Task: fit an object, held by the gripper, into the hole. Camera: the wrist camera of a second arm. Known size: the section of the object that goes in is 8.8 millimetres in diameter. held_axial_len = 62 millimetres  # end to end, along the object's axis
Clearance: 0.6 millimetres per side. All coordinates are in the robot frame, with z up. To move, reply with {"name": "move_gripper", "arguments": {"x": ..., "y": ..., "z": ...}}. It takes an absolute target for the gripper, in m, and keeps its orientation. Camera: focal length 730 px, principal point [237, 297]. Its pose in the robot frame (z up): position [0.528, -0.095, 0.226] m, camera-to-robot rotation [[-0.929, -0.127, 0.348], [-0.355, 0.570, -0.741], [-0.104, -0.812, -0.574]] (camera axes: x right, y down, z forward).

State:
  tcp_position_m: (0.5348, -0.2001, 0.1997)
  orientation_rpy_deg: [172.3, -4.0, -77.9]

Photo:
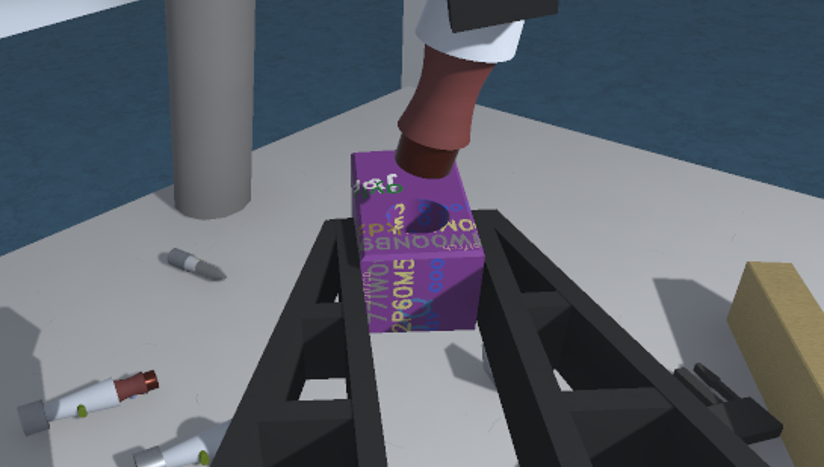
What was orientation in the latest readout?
[172.3, -4.0, -77.9]

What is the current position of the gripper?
(0.5348, -0.2001, 0.1997)

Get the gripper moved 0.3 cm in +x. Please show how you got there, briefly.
Now at (0.5348, -0.2001, 0.1997)
Move by (0.0030, 0.0000, 0.0000)
x: 0.5348 + 0.0030 = 0.5378
y: -0.2001 + 0.0000 = -0.2001
z: 0.1997 + 0.0000 = 0.1997
Final answer: {"name": "move_gripper", "arguments": {"x": 0.5378, "y": -0.2001, "z": 0.1997}}
